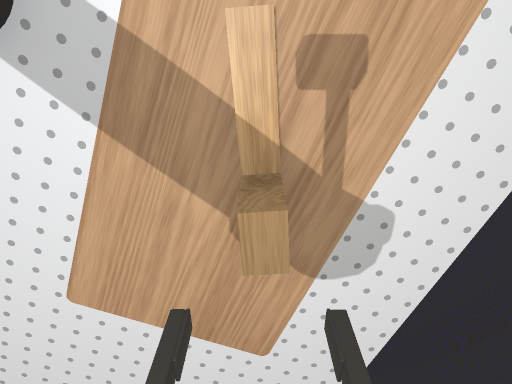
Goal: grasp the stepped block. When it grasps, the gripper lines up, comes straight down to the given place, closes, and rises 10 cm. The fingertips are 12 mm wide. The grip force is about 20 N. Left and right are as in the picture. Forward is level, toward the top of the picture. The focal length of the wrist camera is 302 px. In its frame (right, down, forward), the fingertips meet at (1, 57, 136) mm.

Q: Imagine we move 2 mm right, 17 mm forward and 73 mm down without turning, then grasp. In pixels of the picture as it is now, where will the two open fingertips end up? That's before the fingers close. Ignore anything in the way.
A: (214, 208) and (307, 208)

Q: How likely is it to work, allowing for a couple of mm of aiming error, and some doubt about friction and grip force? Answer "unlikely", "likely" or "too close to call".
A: likely

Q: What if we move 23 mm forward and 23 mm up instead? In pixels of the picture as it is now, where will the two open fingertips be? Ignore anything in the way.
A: (172, 321) and (345, 321)
